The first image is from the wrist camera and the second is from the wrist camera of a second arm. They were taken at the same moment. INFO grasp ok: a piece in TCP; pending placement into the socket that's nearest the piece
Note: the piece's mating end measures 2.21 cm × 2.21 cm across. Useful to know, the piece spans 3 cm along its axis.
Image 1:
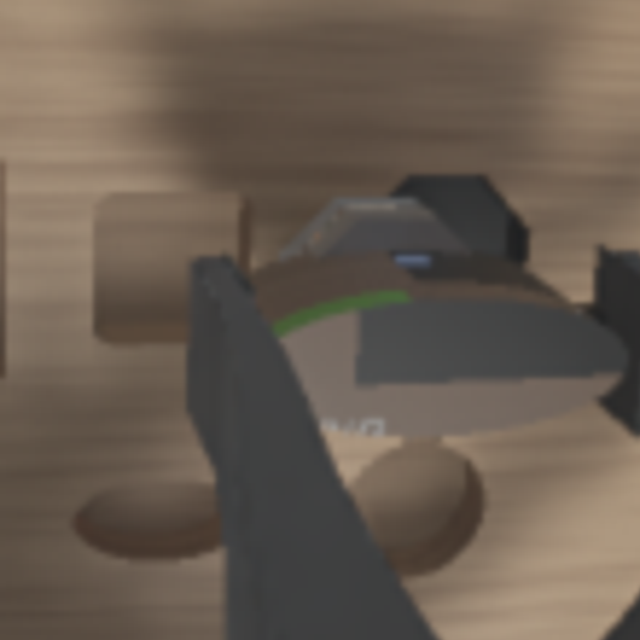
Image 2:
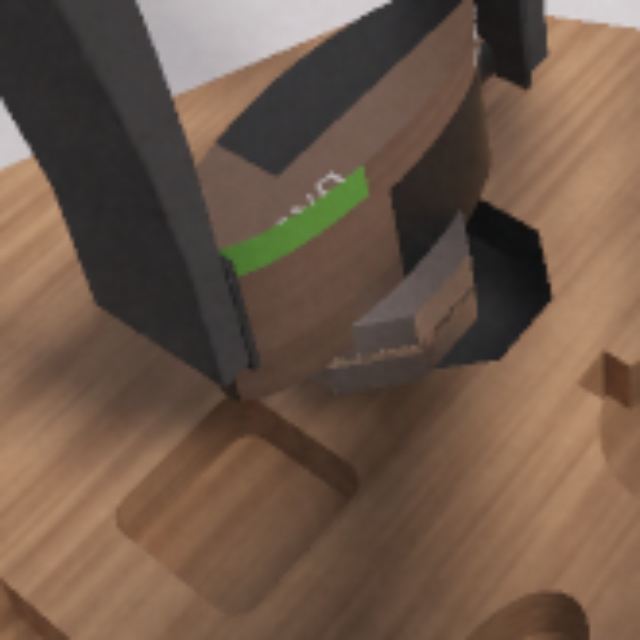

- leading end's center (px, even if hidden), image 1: (366, 286)
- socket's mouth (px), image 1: (439, 268)
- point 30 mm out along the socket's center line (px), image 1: (523, 350)
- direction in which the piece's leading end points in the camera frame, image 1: [-0.11, -0.31, 0.94]
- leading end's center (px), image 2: (371, 306)
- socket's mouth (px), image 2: (443, 278)
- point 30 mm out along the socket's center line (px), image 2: (423, 97)
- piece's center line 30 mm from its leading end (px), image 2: (333, 110)
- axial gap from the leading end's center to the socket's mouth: 7.4 mm
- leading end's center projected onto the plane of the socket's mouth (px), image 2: (378, 347)
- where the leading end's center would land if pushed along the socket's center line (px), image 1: (350, 267)
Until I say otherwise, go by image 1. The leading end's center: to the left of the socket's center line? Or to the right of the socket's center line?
left
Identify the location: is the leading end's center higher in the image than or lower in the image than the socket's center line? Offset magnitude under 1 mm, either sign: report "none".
none
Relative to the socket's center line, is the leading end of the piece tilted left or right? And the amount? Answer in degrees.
0°
